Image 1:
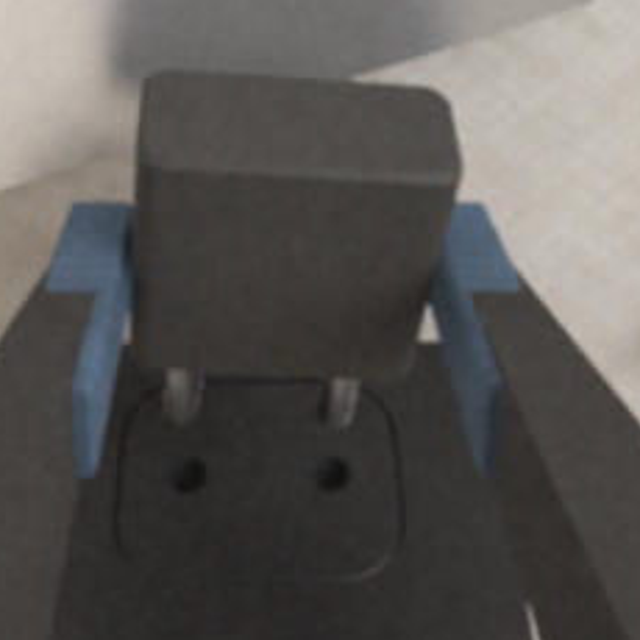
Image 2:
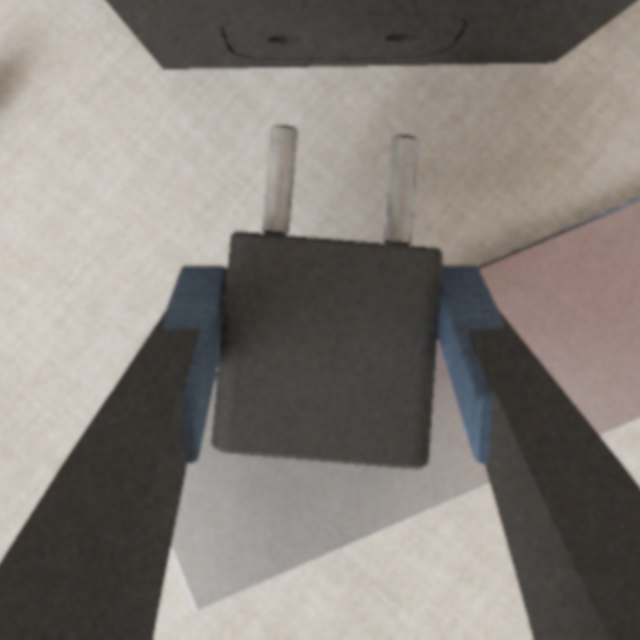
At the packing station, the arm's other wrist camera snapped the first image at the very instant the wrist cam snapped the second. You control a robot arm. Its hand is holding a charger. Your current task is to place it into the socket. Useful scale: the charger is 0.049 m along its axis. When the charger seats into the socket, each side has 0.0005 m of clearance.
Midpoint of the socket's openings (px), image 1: (258, 474)
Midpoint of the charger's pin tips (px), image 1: (257, 413)
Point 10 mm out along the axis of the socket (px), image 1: (257, 429)
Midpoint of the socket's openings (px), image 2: (342, 38)
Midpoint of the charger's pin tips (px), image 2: (344, 131)
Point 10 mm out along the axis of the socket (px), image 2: (343, 100)
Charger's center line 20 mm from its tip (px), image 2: (334, 259)
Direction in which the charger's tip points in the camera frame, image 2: [0.08, -0.99, 0.10]
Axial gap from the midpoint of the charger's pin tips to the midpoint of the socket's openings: 15.2 mm
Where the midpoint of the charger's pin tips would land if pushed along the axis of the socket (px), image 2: (342, 36)
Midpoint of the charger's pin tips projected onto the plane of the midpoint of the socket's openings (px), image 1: (258, 482)
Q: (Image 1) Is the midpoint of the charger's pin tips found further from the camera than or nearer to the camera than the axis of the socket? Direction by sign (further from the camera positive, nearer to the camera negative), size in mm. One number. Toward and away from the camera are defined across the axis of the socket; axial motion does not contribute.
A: -1.2
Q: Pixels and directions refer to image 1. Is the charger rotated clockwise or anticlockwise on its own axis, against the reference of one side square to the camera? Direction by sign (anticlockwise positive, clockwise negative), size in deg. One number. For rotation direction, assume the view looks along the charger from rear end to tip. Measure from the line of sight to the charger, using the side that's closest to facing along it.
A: 7
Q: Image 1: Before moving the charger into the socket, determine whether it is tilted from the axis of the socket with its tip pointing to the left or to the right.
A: Left
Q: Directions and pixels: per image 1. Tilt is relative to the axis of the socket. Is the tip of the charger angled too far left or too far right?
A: Too far left
